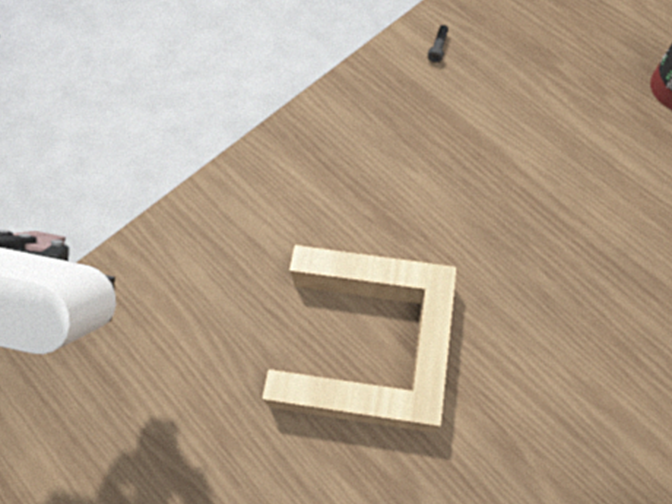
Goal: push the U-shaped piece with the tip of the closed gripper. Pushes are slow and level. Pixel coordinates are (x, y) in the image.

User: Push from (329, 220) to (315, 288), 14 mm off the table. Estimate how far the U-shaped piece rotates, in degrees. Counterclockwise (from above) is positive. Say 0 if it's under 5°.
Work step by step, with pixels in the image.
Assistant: In the image, it goes mostly down.
The center of mass is at (379, 339).
The push's line passes left of the center of mass.
Pushing down, left of the center of mass, turns it counterclockwise.
Answer: 20
